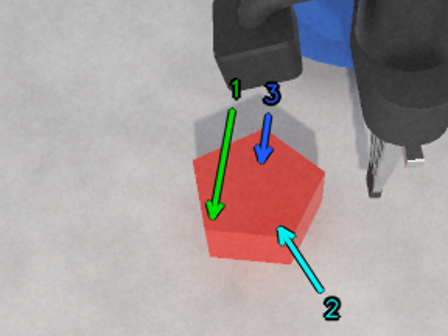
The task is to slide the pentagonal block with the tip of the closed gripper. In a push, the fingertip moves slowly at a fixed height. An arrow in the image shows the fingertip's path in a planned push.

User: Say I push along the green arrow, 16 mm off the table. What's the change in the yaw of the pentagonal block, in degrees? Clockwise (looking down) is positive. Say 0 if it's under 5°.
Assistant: -42
